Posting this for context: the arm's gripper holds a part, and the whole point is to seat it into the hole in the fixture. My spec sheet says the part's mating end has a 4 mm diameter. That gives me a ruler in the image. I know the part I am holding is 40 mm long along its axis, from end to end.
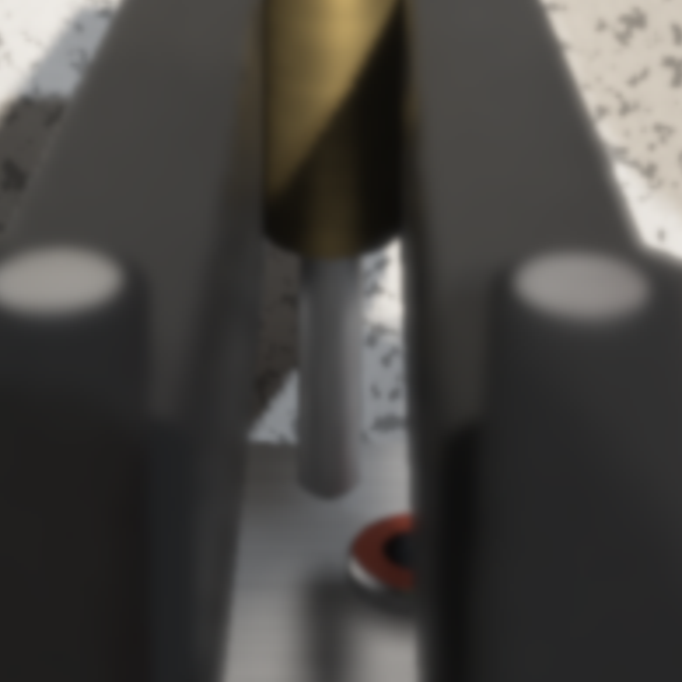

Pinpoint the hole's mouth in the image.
(418, 550)
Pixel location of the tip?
(328, 487)
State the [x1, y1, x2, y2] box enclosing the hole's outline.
[381, 529, 456, 572]
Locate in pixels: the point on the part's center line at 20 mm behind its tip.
(332, 198)
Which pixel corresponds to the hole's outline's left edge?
(381, 549)
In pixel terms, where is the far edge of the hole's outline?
(418, 529)
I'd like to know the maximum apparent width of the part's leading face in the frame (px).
44
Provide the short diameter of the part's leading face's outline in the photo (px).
25
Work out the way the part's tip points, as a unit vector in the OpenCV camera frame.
[-0.02, 0.95, 0.31]
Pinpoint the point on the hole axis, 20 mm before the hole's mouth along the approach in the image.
(424, 254)
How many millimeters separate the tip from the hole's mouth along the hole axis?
1.8 mm
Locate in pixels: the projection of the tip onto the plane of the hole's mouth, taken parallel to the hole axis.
(328, 512)
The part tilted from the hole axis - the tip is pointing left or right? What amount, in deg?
0°
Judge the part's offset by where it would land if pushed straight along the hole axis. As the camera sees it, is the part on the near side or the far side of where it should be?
the far side
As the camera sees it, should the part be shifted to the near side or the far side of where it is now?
the near side
